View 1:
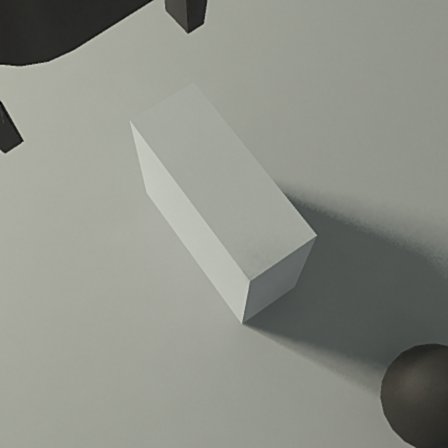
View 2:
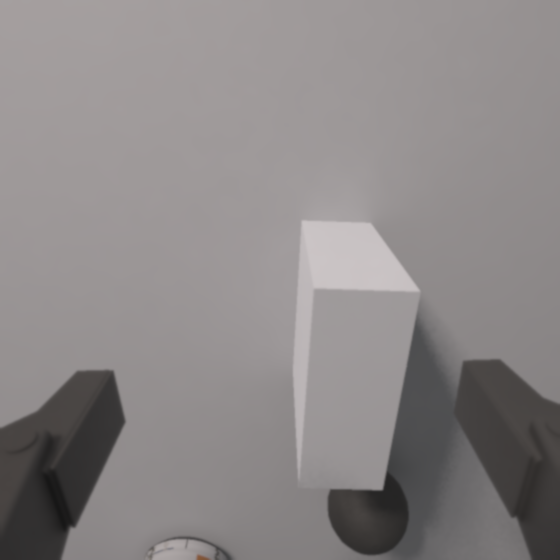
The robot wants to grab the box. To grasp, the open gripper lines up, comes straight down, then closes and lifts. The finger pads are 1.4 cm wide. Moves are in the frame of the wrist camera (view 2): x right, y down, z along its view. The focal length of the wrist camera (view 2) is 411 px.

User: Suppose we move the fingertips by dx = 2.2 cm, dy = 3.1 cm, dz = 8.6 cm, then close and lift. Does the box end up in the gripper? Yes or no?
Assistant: Yes
